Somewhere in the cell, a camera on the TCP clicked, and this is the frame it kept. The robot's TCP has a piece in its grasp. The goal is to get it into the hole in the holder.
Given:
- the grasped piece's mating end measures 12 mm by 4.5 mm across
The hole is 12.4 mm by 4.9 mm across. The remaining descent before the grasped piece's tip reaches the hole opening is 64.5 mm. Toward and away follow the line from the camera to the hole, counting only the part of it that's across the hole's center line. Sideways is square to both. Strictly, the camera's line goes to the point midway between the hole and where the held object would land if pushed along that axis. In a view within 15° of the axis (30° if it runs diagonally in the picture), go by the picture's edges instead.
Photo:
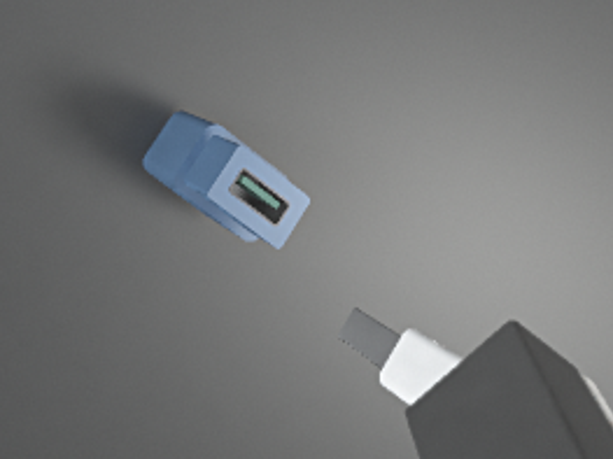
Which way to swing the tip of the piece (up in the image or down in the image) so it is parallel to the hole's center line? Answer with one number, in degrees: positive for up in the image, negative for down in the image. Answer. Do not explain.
0
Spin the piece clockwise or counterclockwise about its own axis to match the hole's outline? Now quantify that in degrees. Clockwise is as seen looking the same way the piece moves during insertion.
0 degrees
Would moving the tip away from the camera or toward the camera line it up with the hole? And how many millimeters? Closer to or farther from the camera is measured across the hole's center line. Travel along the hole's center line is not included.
Away, 9.5 mm
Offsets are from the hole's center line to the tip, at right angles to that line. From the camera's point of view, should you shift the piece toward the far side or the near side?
The far side
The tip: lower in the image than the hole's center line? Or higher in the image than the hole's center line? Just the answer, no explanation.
Lower
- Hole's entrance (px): (259, 197)
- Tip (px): (377, 344)
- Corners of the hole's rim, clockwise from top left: (243, 169), (289, 204), (276, 225), (229, 190)
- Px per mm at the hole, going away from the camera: 4.6
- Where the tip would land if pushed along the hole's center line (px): (196, 222)
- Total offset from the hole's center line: 14.1 mm
